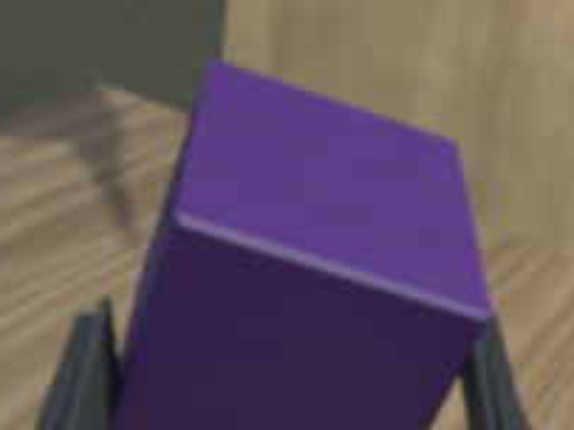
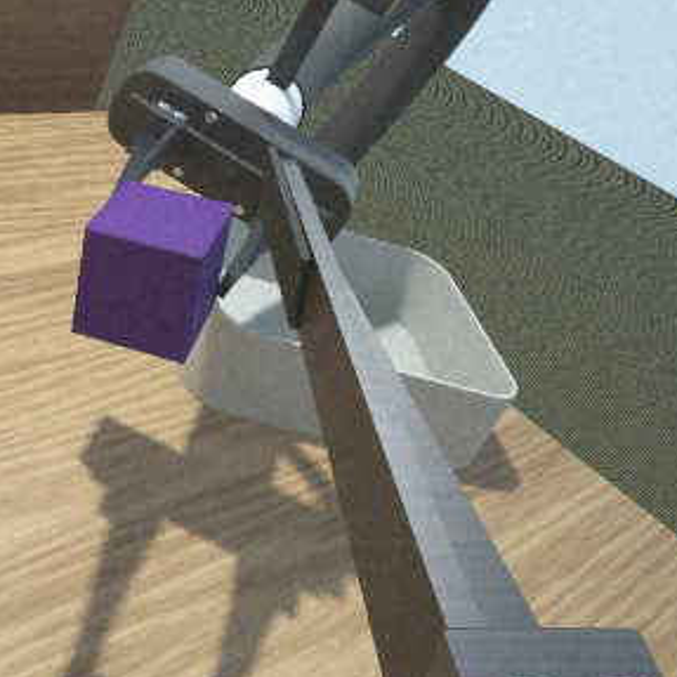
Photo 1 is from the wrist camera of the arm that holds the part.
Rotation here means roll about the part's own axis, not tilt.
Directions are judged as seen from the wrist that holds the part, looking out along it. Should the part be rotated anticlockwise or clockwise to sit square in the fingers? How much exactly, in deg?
20 degrees anticlockwise
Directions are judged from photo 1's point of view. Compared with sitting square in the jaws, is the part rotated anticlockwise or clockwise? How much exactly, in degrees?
20 degrees clockwise
